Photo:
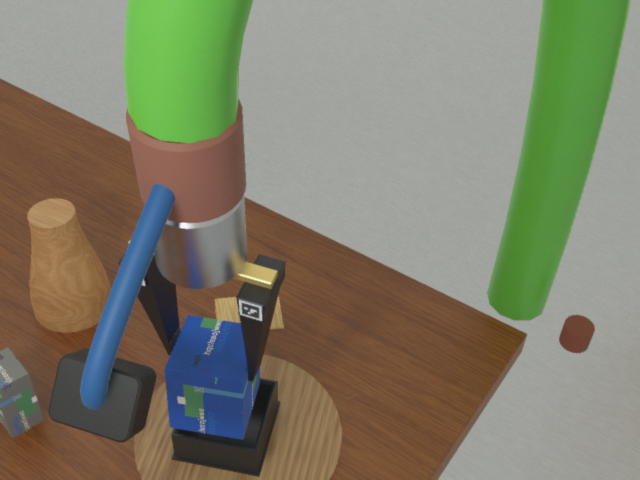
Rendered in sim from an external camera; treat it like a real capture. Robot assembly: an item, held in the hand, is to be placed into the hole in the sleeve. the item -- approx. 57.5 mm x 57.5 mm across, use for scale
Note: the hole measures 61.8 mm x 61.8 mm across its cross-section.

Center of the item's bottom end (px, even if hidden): (216, 405)
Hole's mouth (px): (226, 407)
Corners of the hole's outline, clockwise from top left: (200, 370), (272, 383), (253, 446), (177, 431)
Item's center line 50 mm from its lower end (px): (214, 361)
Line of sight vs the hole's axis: 36 deg
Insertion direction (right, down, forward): [-0.03, 0.74, 0.67]
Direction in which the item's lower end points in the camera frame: [-0.06, 0.78, 0.62]
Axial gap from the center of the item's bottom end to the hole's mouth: 12 mm
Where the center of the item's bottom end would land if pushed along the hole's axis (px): (216, 414)
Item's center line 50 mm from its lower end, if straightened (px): (212, 364)

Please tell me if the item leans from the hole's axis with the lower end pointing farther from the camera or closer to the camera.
Closer

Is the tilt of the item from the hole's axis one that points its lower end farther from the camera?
No

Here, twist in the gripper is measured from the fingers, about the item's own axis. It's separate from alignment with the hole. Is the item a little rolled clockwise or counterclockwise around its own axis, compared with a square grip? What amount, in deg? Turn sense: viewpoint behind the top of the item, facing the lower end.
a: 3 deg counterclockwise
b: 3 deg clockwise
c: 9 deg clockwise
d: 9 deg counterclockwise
d

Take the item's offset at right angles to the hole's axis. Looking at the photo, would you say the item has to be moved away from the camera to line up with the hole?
Yes

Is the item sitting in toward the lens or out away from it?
in

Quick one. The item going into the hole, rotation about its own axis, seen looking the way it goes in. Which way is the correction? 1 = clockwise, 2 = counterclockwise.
1

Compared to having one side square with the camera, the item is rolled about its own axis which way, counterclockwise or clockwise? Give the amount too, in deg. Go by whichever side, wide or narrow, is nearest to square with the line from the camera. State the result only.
Clockwise, 16 deg

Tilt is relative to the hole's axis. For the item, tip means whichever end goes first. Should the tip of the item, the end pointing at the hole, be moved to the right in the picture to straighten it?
Yes

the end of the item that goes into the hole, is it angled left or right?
left

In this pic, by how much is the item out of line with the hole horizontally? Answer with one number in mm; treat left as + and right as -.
+8 mm

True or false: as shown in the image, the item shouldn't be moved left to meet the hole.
True
